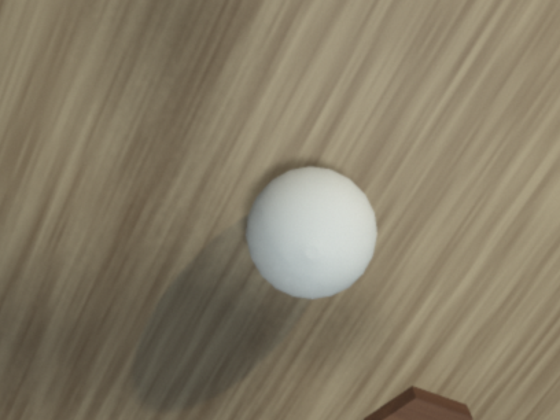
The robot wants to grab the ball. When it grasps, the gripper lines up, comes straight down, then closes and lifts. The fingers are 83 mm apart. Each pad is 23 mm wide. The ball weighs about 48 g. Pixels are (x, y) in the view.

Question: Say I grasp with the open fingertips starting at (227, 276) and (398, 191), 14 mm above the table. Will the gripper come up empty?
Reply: No.
